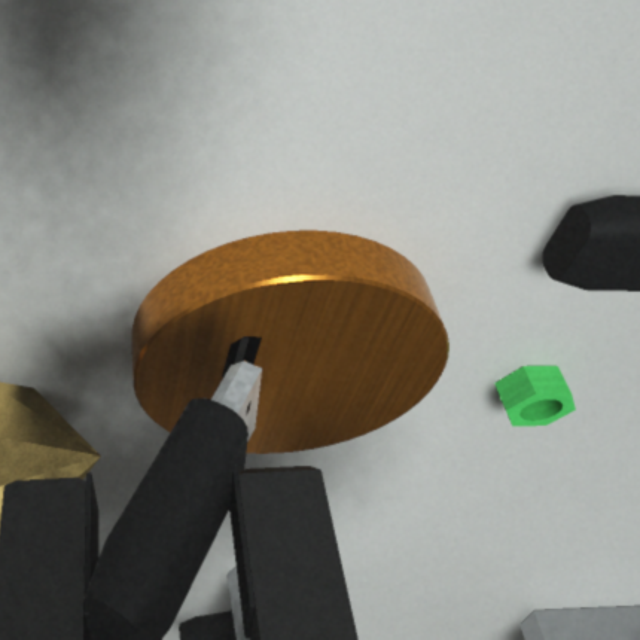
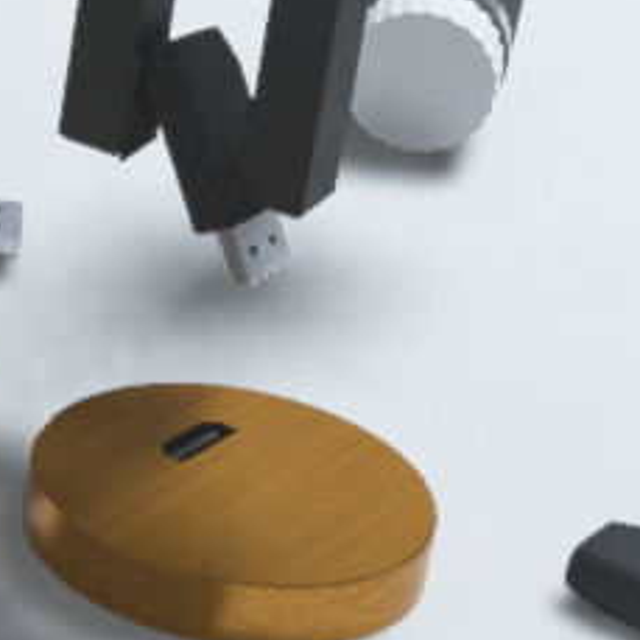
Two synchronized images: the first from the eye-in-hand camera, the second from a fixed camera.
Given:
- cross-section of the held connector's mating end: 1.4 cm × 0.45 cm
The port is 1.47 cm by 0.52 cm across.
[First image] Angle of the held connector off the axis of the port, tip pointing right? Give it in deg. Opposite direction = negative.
30.2
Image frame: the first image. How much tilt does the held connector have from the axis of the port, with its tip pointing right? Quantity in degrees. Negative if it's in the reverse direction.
30.2
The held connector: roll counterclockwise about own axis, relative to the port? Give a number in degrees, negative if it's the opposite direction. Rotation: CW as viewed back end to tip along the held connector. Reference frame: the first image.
7.1
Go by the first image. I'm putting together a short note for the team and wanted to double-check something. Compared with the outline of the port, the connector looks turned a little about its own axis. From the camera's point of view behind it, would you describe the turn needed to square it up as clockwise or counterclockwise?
Clockwise
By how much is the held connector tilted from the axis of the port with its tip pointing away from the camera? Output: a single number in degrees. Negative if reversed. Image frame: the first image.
9.5
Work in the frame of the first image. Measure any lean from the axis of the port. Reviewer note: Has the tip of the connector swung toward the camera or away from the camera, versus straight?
The tip has swung 9.5° away from the camera.
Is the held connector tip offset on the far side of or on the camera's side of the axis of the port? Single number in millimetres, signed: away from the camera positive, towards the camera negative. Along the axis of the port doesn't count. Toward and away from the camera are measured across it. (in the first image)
-20
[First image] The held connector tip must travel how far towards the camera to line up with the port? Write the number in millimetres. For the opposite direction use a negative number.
-20
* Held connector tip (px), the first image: (244, 392)
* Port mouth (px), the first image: (240, 360)
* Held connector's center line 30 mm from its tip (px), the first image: (141, 581)
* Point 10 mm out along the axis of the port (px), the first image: (248, 411)
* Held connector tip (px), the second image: (258, 275)
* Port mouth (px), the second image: (196, 439)
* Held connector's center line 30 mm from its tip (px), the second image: (196, 81)
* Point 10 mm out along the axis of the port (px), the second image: (206, 379)
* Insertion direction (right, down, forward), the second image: [-0.08, 0.90, 0.43]
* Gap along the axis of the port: 18 mm
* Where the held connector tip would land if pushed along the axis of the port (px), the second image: (239, 385)
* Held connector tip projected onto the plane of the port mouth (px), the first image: (229, 291)
